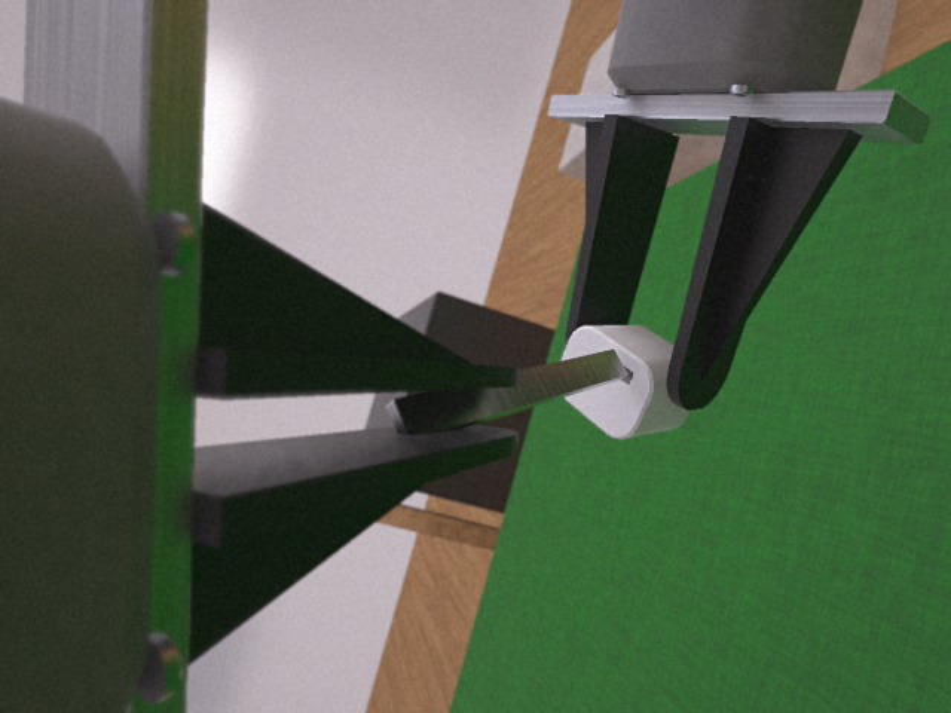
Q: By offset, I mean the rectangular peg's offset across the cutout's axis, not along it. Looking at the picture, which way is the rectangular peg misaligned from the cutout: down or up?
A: Up
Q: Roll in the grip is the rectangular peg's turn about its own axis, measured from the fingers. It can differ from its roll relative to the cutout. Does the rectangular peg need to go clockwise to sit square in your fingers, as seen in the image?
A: Yes
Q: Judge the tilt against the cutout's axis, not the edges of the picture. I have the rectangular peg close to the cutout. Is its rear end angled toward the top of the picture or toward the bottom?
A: Bottom
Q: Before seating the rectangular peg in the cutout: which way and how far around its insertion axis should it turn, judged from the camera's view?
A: counterclockwise 31°
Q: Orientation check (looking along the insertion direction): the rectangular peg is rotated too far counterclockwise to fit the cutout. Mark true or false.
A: False
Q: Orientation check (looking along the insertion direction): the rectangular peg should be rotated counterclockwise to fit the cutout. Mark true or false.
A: True
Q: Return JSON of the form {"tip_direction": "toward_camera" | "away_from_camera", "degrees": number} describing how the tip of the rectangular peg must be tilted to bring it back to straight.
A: {"tip_direction": "toward_camera", "degrees": 9}
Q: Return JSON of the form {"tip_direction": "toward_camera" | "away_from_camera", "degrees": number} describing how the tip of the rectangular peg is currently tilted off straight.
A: {"tip_direction": "away_from_camera", "degrees": 9}
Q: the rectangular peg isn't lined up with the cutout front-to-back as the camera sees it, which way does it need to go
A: back, away from the camera
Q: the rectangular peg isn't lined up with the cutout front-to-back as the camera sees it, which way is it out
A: forward, toward the camera
